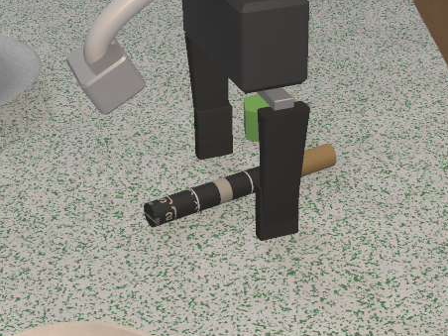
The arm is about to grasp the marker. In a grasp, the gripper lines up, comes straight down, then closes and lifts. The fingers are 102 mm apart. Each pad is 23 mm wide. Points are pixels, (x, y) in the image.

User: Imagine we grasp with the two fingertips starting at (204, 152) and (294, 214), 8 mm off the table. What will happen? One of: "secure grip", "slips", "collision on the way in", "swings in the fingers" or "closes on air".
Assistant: secure grip
